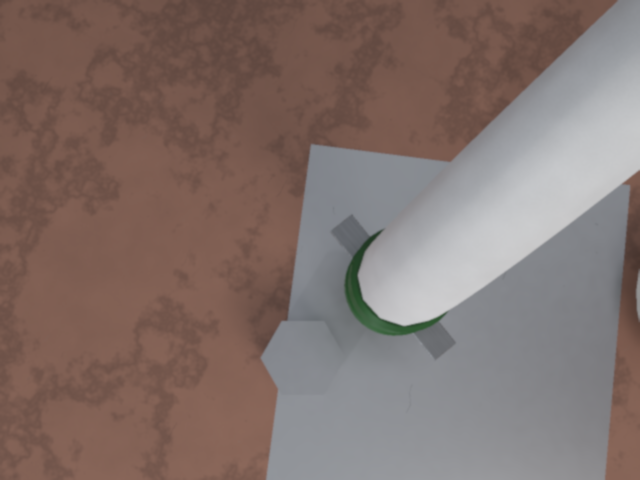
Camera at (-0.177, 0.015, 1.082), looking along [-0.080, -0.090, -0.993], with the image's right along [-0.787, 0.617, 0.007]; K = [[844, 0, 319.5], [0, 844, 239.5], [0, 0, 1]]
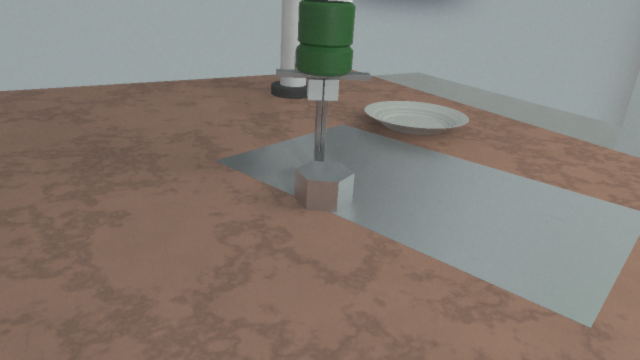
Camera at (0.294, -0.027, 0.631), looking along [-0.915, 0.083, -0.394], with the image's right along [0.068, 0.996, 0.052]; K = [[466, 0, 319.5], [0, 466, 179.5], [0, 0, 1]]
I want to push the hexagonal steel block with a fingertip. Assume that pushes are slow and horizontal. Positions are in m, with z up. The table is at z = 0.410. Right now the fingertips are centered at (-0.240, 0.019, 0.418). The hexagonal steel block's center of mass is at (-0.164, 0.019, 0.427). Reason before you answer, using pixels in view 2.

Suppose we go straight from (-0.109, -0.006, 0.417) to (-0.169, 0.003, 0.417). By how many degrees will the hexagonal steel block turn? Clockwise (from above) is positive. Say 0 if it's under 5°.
Center of mass: (323, 185)
Path: (302, 217) to (308, 191)
Looking along the push, its line passes 0.017 m left of the center of mass.
Pushing on the left turns it clockwise.
Answer: 40
